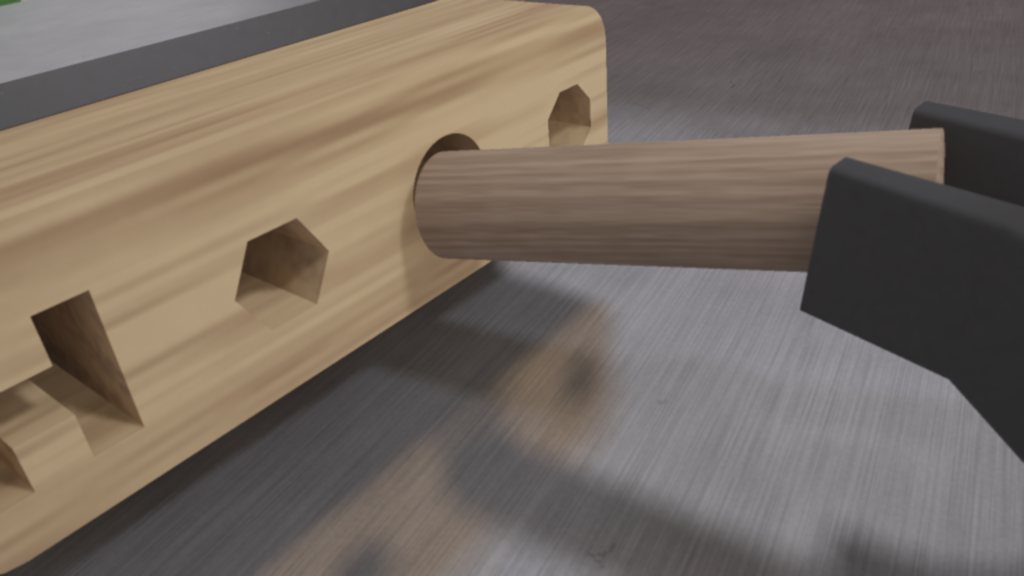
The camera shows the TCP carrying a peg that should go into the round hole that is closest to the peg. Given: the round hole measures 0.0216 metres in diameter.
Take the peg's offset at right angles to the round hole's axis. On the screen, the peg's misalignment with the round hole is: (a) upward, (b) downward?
(b) downward

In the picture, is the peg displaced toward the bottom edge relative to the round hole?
Yes

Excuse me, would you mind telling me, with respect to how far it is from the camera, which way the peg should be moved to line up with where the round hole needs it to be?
Farther from the camera

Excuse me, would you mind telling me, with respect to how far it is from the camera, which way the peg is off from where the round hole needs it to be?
Too near the camera

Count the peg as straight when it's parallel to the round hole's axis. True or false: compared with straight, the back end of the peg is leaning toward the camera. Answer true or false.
false

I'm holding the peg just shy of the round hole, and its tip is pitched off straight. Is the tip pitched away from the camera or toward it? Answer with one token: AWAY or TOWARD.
TOWARD

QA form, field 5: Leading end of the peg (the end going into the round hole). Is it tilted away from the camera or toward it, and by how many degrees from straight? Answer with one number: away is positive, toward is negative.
-5°

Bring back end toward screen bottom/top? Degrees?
Toward screen bottom, 13°
